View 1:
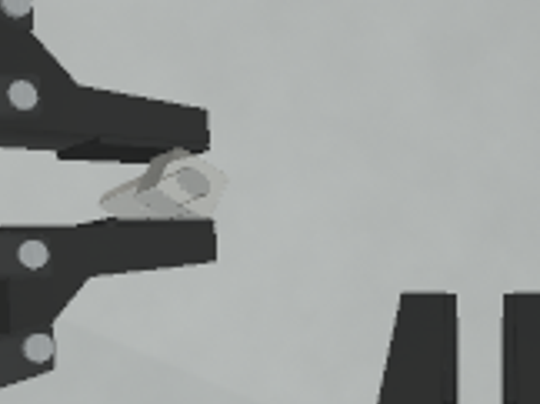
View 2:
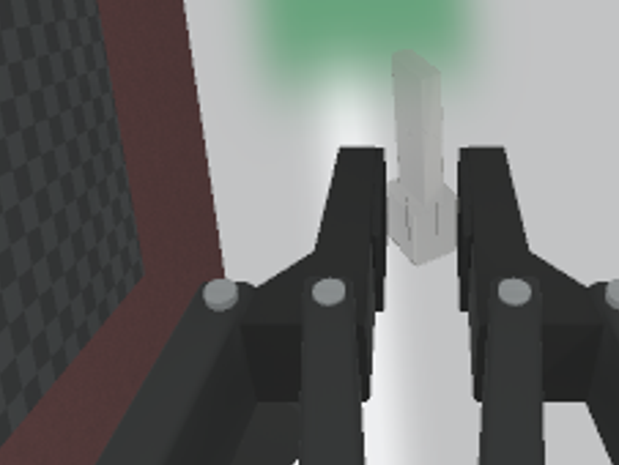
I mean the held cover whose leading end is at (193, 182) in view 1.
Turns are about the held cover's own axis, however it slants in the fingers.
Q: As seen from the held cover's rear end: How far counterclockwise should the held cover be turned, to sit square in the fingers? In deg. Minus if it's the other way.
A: -30
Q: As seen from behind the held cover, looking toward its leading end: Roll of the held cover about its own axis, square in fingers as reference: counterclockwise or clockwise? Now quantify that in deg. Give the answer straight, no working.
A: 30 deg counterclockwise
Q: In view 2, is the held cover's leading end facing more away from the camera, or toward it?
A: Away
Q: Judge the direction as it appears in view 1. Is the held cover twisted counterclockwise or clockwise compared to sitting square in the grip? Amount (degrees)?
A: 30 deg clockwise
